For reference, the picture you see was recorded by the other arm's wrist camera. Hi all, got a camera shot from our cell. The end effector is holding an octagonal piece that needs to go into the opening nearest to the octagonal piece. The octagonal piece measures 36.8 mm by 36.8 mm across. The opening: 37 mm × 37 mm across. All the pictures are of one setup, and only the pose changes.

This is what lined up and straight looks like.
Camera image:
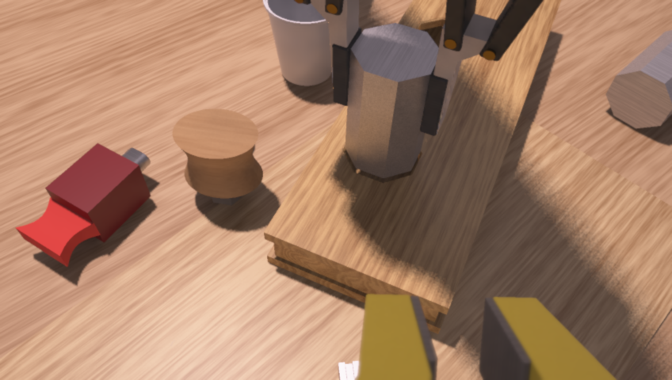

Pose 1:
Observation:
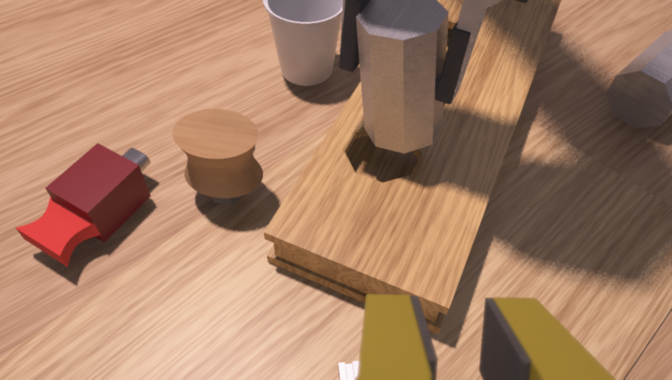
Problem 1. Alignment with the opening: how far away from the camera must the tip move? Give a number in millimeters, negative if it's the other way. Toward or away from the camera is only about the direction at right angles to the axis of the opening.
-7.1
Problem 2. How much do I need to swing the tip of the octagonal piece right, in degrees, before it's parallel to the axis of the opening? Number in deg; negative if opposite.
-8
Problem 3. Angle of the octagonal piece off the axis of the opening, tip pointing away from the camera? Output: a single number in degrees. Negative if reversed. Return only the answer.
-4
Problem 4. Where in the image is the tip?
(403, 126)
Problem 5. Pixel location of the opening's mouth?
(382, 151)
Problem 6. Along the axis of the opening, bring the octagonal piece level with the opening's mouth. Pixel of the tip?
(400, 144)

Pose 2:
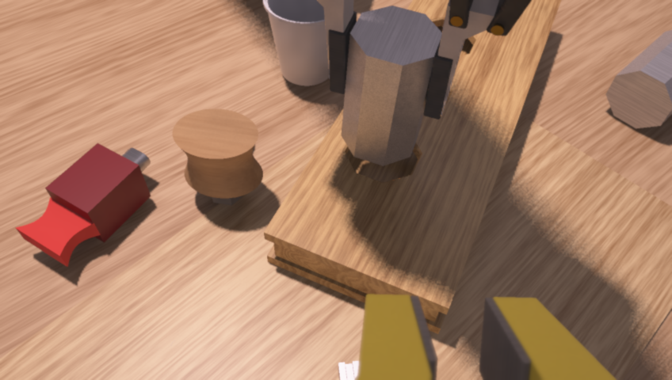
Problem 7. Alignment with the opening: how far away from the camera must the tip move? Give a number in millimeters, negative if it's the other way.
-0.8
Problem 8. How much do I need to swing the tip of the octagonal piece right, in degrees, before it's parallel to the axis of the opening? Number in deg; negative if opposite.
2
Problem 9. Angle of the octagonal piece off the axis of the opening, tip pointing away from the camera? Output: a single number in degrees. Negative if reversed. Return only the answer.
0
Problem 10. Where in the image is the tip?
(379, 135)
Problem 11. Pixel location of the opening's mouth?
(382, 151)
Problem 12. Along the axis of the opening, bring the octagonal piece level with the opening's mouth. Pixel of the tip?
(377, 149)

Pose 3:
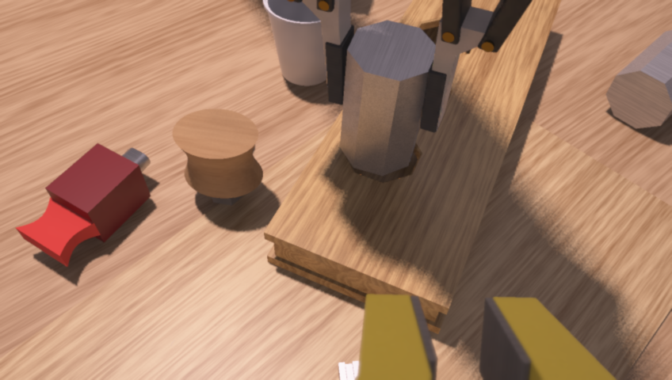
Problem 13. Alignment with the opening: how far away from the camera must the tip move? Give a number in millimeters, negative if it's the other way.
-0.3
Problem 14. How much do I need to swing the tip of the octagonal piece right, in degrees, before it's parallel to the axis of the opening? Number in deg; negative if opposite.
1
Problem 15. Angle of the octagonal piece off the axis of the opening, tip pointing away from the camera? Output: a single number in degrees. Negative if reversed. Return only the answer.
1
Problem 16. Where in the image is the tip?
(377, 145)
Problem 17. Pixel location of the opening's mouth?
(382, 151)
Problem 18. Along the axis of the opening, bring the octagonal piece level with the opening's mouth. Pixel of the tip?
(377, 150)
